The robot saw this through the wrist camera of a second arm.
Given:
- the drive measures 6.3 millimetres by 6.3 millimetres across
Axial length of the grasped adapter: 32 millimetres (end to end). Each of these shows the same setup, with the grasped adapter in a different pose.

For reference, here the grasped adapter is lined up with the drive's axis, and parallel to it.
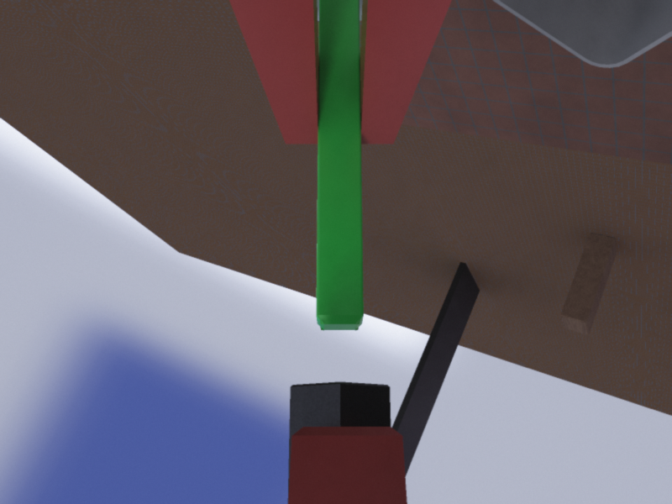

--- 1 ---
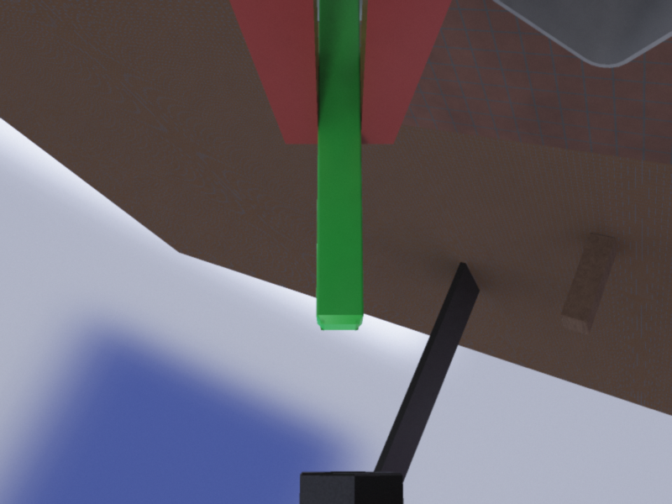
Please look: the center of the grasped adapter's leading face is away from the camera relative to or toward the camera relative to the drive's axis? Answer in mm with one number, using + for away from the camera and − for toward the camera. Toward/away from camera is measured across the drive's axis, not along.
1.0
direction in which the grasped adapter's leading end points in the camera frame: [0.00, -0.95, 0.30]

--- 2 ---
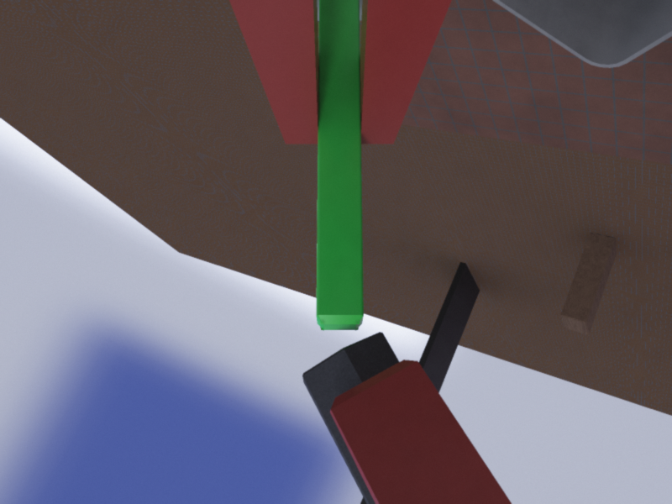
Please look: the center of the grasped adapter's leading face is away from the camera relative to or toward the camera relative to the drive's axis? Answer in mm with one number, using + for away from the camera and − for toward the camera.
6.0
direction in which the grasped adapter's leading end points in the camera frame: [-0.48, -0.84, 0.26]

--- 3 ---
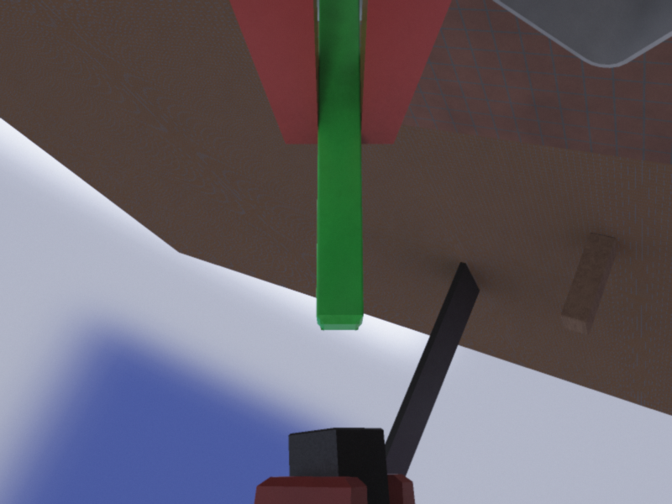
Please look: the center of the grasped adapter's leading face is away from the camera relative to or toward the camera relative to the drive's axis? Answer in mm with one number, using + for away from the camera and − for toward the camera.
5.6
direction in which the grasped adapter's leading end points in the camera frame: [-0.06, -0.92, 0.38]

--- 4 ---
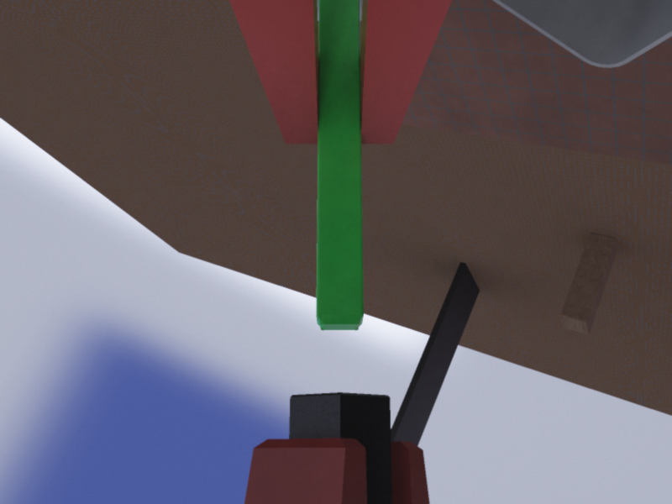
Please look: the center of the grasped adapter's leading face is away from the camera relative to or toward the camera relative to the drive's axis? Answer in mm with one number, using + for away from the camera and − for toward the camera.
0.1
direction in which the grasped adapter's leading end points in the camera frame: [0.00, -0.95, 0.30]

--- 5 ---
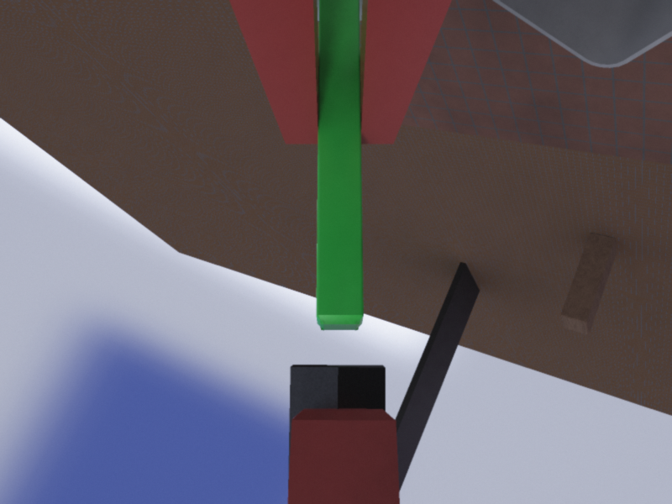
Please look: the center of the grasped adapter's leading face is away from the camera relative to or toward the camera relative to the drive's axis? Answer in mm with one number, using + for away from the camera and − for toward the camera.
3.2
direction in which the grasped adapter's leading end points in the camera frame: [0.01, -0.98, 0.18]
